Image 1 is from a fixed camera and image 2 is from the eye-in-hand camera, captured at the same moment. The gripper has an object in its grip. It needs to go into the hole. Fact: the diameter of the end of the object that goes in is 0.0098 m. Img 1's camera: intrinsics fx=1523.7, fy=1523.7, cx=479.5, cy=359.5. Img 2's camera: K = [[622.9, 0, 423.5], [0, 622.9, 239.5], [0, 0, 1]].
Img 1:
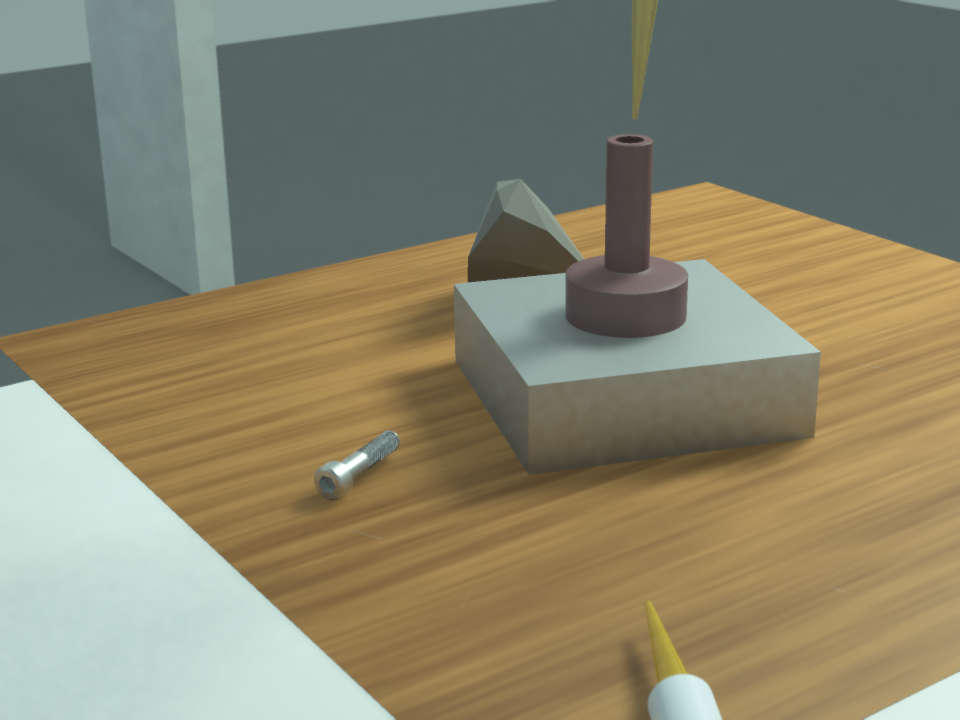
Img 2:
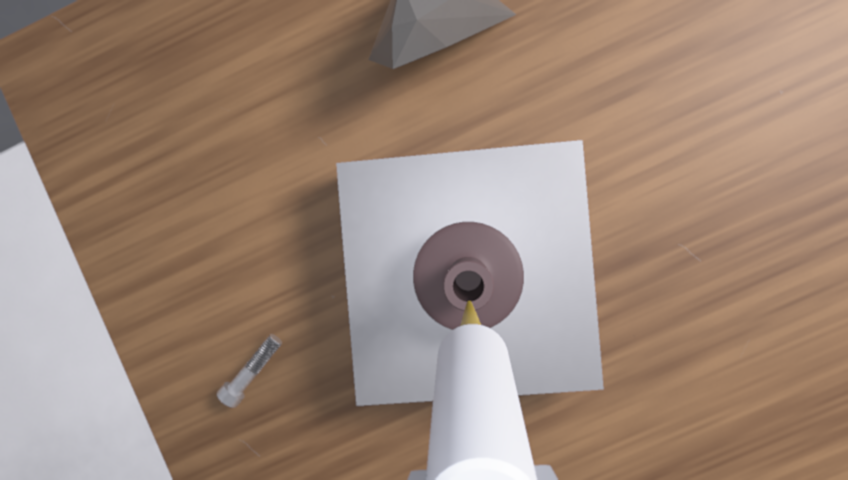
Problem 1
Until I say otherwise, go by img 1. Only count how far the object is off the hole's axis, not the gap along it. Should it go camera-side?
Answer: No.

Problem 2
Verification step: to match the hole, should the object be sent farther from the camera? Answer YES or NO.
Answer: YES

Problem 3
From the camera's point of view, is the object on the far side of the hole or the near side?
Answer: The near side

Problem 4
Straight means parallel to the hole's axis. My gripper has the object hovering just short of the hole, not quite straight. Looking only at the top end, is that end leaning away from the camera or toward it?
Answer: Toward the camera.

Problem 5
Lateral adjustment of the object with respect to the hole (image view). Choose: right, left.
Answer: Left

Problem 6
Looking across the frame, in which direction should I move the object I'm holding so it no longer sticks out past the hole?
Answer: To the left.

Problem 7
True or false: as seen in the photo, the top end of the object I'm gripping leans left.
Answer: False

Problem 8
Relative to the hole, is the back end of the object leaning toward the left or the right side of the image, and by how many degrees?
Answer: Toward the right side, 3 degrees
